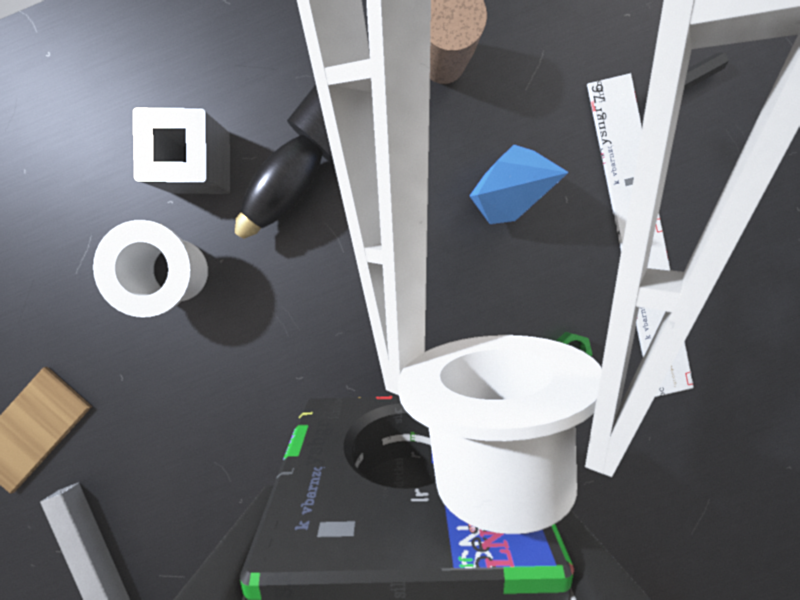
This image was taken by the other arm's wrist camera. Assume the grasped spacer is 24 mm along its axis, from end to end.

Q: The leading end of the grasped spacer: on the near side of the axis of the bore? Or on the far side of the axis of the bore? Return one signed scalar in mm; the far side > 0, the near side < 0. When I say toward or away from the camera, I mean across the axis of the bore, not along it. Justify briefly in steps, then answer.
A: Leading end at (503, 477), bore at (405, 439)
Gap along the axis ≈ 8.0 mm
Pushed straight in, it lands at (501, 507)
Its miss has a component of 59.5 px to the near side
Scale that way ≈ 3.15 px/mm
Offset = 59.5 / 3.15 = 18.9 mm
Answer: -18.9
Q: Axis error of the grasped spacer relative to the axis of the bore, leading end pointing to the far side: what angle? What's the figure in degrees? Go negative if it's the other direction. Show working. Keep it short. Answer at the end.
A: If it were straight, the grasped spacer would be seen about 47° from end-on
It's seen about 50° from end-on
Its back end leans 50 - 47 = 3° to the far side, so its leading end points to the near side
Answer: -3
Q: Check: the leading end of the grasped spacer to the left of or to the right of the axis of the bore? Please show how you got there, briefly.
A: Leading end at (503, 477), bore at (405, 439)
Gap along the axis ≈ 8.0 mm
Pushed straight in, it lands at (501, 507)
Its miss has a component of 95.8 px right
Scale that way ≈ 4.28 px/mm
Offset = 95.8 / 4.28 = 22.4 mm
Answer: Right
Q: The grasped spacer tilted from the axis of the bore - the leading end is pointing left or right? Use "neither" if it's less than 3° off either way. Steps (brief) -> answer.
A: Leading end at (503, 477)
20 mm back along its center line: (496, 389)
If it were straight, that would be at (510, 393)
The difference has a component of 13.7 px left
At about 5.47 px/mm, that's 13.7 / 5.47 = 2.5 mm
Its back end leans asin(2.5 / 20) = 7° that way, so its leading end points right
Answer: Right
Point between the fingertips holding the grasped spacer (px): (490, 413)
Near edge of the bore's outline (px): (398, 481)
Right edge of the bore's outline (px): (460, 443)
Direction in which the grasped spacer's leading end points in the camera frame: [0.14, 0.96, 0.26]
